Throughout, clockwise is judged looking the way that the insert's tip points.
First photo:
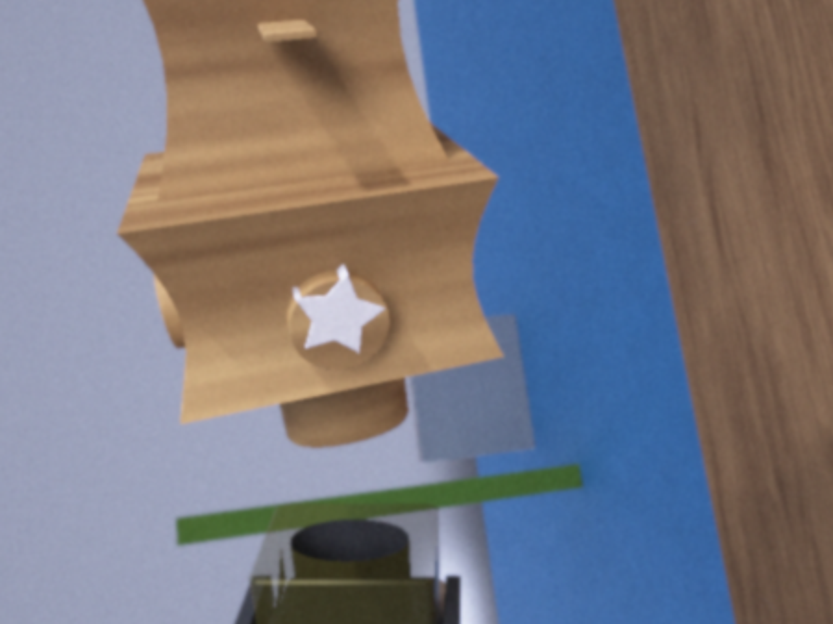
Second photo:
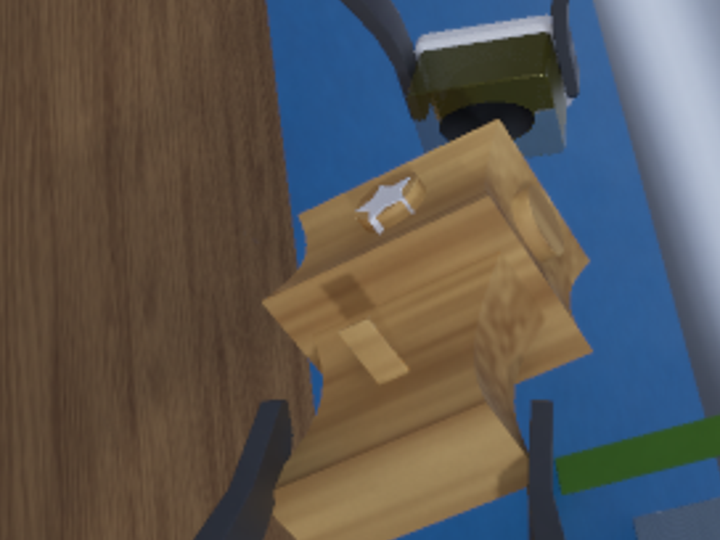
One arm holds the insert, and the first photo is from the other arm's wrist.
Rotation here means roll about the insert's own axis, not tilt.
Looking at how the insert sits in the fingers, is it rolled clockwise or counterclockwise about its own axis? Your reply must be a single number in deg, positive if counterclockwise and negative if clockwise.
28
